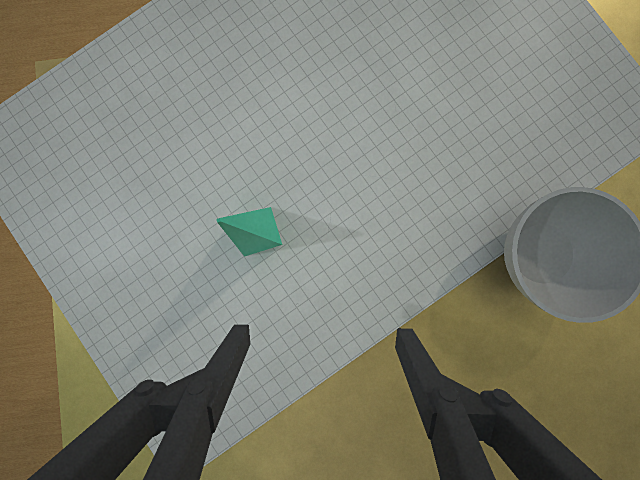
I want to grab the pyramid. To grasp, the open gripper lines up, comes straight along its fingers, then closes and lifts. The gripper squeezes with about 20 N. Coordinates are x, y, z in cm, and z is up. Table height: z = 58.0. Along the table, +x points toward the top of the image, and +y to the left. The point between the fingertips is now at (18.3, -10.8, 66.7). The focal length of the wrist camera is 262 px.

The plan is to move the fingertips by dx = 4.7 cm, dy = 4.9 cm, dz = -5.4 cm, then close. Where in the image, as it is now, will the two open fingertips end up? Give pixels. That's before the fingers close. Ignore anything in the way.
(197, 232) and (293, 234)

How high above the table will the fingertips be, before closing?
3.3 cm

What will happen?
It's held firmly, and lifts cleanly.
